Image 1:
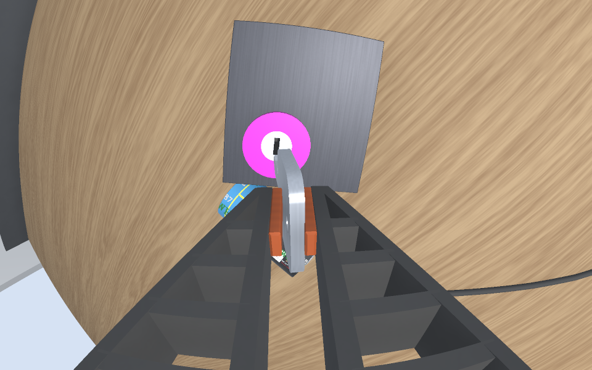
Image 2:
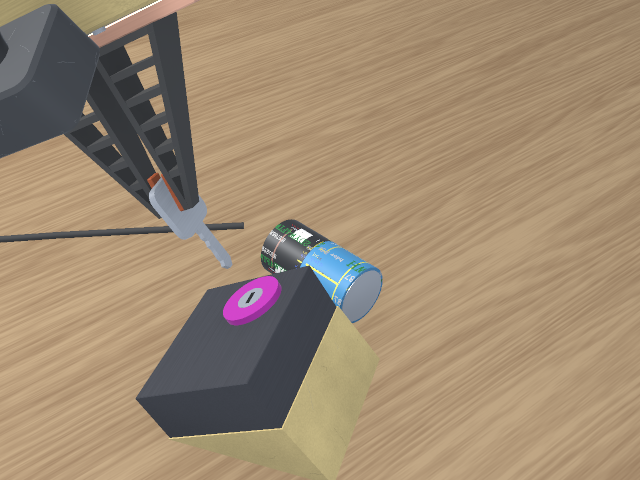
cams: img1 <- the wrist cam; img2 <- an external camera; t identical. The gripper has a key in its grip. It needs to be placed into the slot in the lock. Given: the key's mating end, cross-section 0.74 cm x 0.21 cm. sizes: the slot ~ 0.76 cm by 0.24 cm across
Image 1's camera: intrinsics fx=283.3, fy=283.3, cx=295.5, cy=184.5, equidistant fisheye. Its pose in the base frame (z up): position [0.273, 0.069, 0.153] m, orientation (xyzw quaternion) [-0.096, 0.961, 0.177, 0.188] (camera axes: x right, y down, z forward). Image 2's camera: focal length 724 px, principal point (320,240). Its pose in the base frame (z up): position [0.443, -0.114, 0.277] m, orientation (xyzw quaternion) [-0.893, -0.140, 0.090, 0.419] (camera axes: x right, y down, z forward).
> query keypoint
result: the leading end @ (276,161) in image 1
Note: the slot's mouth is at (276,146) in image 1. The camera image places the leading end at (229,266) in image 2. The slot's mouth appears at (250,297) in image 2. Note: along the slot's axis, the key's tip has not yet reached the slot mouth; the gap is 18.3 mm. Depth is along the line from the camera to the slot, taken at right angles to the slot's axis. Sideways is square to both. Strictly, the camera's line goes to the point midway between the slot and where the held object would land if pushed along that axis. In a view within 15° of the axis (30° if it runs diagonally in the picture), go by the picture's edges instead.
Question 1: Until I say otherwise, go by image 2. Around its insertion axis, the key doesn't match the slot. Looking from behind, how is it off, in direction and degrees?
Counter-clockwise by 8°

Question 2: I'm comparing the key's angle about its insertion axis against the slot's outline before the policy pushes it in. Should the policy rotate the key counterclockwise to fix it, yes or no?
No.

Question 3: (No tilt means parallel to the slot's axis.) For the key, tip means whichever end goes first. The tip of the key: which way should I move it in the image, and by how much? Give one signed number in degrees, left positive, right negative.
3°

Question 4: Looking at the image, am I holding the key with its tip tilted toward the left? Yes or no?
No

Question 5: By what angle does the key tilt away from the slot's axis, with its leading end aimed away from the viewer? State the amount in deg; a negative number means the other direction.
-3
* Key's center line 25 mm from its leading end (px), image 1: (284,188)
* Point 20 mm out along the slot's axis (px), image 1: (277,160)
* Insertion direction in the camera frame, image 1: [-0.08, -0.39, 0.92]
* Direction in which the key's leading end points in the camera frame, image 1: [-0.15, -0.39, 0.91]
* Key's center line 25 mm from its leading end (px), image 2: (196,224)
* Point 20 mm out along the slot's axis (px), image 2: (226,265)
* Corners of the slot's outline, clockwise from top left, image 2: (251,292), (255,291), (248,302), (245,303)
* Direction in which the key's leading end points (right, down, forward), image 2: [0.54, 0.75, 0.39]
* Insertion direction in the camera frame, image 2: [0.48, 0.76, 0.43]
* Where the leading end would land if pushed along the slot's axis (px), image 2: (251,296)
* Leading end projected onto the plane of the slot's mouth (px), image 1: (276,148)
